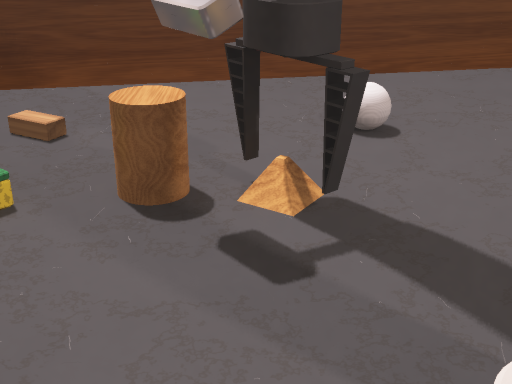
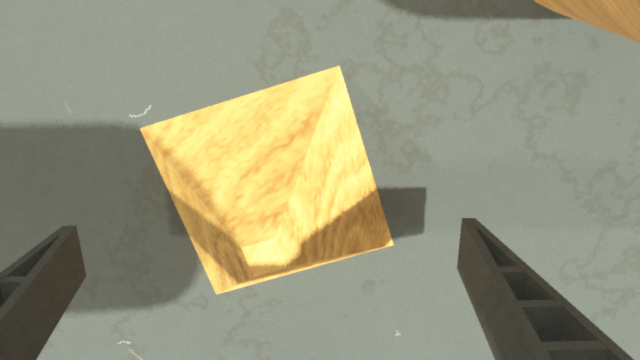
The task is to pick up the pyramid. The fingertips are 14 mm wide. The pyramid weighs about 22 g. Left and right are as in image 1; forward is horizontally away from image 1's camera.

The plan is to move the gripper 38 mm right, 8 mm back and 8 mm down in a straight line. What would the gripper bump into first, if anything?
Nothing
